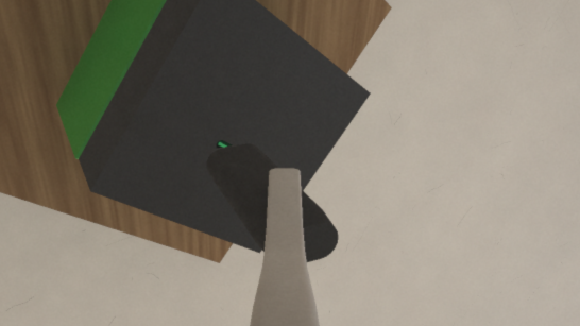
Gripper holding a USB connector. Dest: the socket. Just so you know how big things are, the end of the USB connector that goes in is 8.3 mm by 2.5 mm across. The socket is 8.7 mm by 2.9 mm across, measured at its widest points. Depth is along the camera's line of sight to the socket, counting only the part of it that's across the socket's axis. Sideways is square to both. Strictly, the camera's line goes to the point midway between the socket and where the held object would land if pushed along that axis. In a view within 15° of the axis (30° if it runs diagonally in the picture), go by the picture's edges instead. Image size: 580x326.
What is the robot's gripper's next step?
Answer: Tilt the USB connector's back end 9° away from the camera, pivoting on its tip. Turn it 39° clockwise, as seen from its back end. Move the USB connector 1.0 mm right and 9.4 mm away from the camera. Then guide it straight in.
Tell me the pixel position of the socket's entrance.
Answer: (229, 149)
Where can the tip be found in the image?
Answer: (225, 151)
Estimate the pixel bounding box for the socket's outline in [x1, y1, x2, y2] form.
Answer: [216, 140, 242, 158]
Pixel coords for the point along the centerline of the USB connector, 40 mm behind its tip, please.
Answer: (288, 225)
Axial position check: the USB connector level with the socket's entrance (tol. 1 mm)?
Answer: no
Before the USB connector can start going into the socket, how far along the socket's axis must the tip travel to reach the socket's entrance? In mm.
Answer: 13.9 mm
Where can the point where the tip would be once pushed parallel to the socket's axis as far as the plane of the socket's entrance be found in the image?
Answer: (205, 128)
